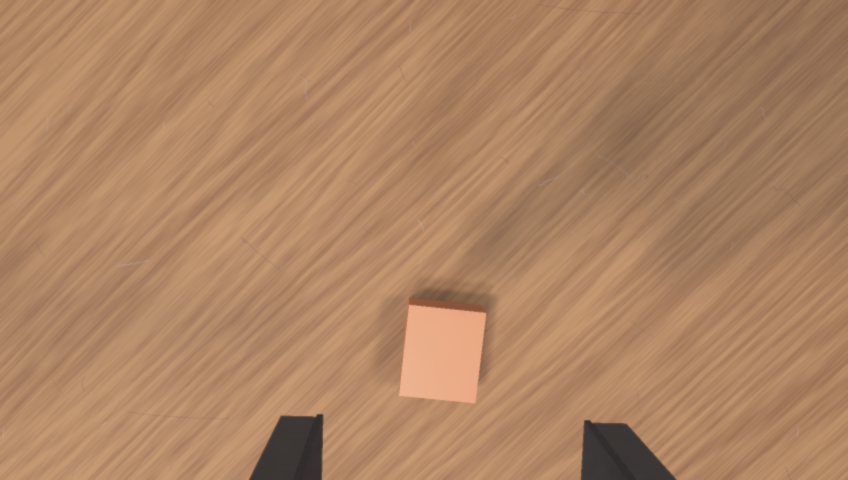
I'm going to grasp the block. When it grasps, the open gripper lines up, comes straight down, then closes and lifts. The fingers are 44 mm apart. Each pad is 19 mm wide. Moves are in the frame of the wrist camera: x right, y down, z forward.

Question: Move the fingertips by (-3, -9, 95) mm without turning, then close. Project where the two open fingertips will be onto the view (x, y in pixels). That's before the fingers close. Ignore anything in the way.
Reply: (358, 338) and (502, 342)

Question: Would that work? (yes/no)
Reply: yes
